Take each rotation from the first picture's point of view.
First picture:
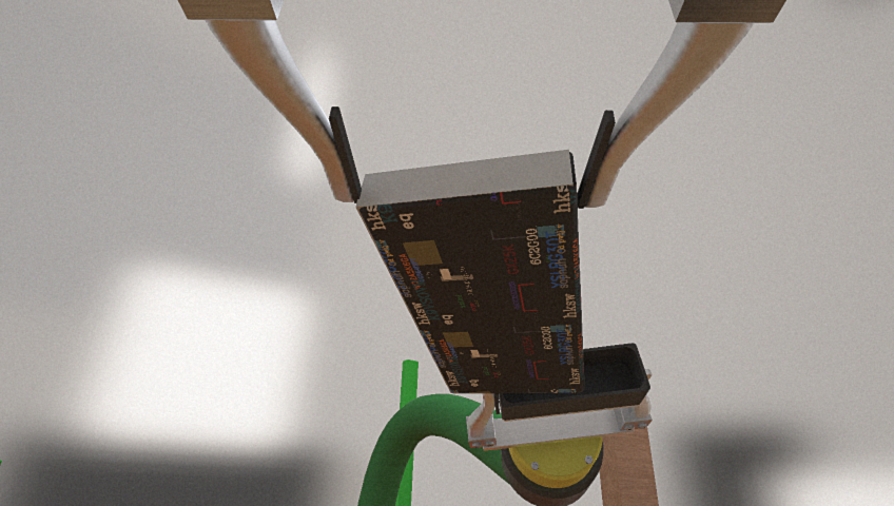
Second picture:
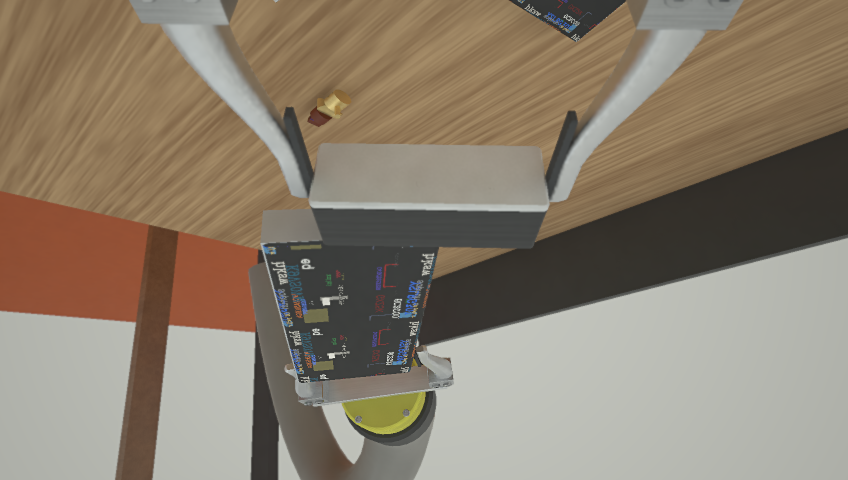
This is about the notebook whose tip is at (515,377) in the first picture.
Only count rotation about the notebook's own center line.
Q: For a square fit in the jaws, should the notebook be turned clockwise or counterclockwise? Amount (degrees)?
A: counterclockwise, 2 degrees
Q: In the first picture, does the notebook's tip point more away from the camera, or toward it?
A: away
